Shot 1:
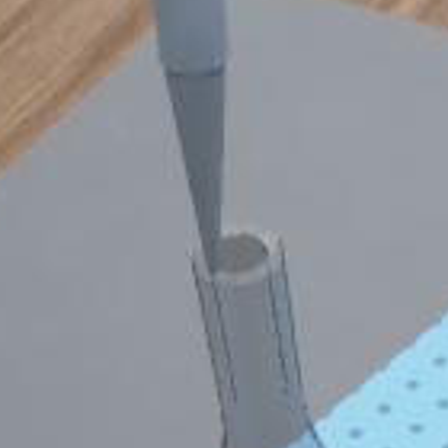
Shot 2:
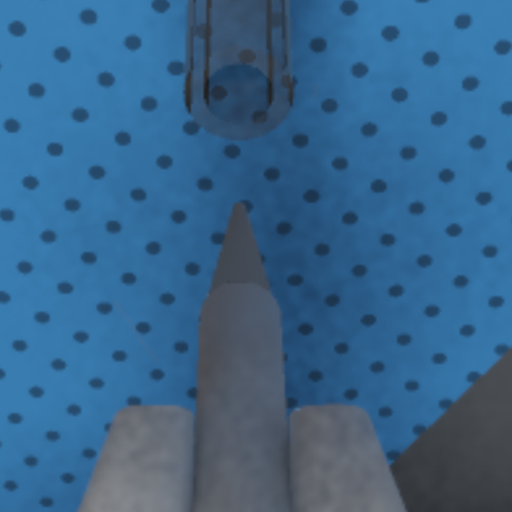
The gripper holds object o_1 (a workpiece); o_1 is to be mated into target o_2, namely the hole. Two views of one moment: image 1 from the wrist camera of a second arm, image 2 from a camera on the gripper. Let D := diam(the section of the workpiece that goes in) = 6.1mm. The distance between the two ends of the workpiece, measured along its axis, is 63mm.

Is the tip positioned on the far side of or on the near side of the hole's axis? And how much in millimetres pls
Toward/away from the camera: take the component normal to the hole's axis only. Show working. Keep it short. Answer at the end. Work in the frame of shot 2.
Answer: Shot 2: tip at [239, 208], hole at [238, 94]
Shot 1: tip at [213, 271], hole at [237, 253]
Let g be the gap along the axis, d the offset away from shot 2's camera, and s the offset to the right in shot 2
s ≈ 0.1 mm
In shot 2 it looks 10.7 mm out along the axis: 0.53 g + 0.85 d = 10.7
In shot 1 it looks -1.5 mm out along the axis: 0.75 g - 0.63 d - 0.21 s = -1.5
Solving: g = 5.6 mm, d = 9.1 mm
So: Far side, 9.1 mm
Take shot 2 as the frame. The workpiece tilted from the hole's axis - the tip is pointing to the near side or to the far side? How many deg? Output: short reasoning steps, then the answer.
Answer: If it were straight, the workpiece would be seen about 36° from end-on
It's seen about 22° from end-on
Its tail end leans 36 - 22 = 14° to the near side, so its tip points to the far side
So: Far side, 14°
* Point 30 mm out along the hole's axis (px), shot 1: [199, 27]
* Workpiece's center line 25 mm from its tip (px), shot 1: [193, 47]
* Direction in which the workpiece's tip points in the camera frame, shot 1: [-0.01, 0.84, 0.55]
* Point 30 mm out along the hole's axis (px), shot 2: [238, 292]
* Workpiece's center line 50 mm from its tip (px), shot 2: [241, 479]
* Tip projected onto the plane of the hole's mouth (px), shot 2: [239, 174]
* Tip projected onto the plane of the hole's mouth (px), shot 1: [220, 310]
